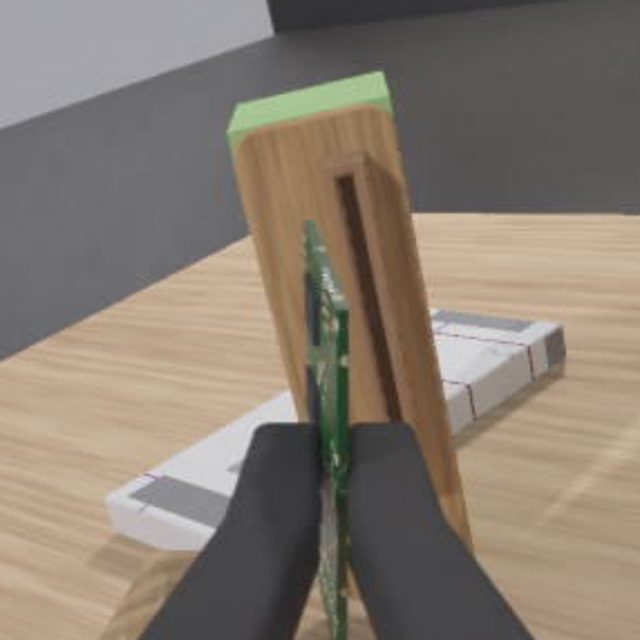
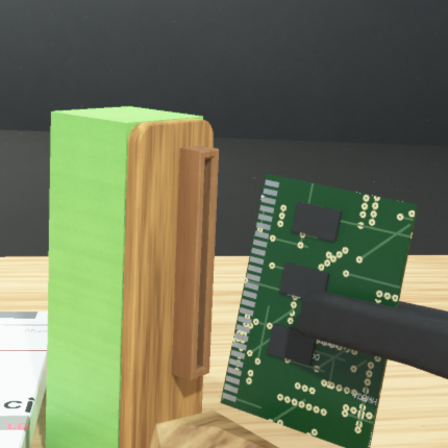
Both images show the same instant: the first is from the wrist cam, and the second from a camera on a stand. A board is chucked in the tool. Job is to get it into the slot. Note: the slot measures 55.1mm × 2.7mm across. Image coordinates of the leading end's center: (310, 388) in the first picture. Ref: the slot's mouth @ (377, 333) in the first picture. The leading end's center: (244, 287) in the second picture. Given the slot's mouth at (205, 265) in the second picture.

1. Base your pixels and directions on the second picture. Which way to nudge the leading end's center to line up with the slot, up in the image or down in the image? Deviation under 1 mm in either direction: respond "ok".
Up
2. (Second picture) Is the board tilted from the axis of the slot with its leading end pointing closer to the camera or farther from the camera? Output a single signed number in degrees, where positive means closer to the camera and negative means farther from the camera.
7
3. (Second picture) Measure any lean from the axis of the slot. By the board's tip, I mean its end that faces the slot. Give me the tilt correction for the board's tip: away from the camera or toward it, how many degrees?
Away from the camera, 7°
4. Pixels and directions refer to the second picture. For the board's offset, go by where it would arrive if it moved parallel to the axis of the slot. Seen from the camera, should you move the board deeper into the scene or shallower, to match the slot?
Deeper
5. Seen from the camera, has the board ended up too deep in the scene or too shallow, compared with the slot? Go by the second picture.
Too shallow
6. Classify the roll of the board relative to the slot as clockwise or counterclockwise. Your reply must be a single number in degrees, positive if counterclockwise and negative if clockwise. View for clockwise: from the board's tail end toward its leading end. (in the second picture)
-12
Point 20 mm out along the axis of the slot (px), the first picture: (382, 377)
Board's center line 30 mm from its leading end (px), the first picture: (335, 479)
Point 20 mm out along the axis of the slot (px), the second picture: (268, 282)
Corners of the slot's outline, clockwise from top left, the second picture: (206, 160), (213, 159), (204, 367), (198, 370)
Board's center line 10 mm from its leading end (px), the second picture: (281, 298)
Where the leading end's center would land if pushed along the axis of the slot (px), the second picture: (175, 269)
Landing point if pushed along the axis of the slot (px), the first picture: (311, 339)
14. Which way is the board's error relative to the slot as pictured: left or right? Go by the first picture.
Left
